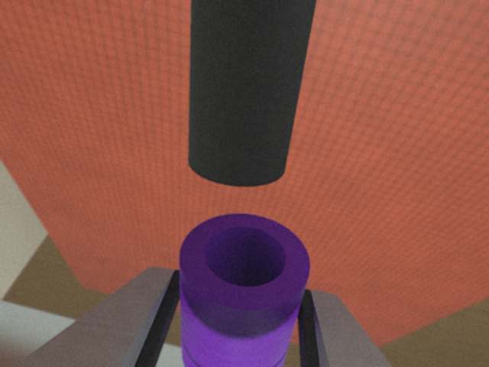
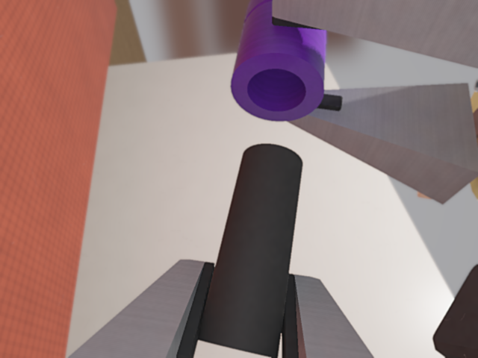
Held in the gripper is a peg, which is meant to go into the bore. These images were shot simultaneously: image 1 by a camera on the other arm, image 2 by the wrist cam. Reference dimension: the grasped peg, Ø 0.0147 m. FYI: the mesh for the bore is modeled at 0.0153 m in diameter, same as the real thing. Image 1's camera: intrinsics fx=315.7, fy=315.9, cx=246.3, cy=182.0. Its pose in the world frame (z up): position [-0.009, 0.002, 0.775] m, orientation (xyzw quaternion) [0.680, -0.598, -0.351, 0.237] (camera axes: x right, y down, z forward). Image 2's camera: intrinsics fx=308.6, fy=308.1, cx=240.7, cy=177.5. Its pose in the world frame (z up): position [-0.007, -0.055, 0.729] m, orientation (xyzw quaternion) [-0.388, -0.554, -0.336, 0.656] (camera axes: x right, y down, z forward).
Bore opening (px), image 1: (245, 253)
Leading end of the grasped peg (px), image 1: (237, 162)
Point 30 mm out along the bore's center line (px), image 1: (266, 93)
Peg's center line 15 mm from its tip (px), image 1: (247, 57)
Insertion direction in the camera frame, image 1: [-0.10, 0.84, 0.53]
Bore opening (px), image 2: (276, 91)
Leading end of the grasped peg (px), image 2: (272, 161)
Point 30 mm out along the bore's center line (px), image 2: (262, 195)
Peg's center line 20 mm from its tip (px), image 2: (257, 241)
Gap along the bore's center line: 19 mm
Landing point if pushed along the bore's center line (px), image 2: (279, 100)
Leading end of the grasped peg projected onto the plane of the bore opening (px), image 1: (228, 255)
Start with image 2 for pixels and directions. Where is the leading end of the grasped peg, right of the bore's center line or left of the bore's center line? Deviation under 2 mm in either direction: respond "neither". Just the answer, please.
neither
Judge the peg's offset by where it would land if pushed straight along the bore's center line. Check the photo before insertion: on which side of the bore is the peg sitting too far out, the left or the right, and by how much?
The right, 1 mm
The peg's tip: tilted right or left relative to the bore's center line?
Right
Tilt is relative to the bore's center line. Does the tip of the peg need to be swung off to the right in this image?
No.
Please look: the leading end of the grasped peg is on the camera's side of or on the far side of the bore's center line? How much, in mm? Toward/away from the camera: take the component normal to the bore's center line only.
3 mm to the far side
